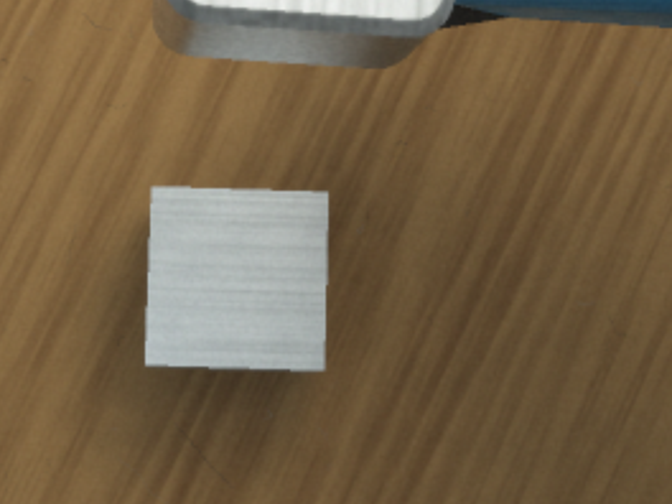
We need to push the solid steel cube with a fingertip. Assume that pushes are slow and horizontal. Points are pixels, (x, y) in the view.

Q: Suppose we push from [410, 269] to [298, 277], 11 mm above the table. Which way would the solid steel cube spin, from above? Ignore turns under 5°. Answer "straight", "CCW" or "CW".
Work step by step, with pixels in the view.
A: In the view, it goes mostly left.
The center of mass is at [236, 283].
The push's line passes through the center of mass.
Pushing left, through the center of mass, slides it with almost no turn.
Answer: straight
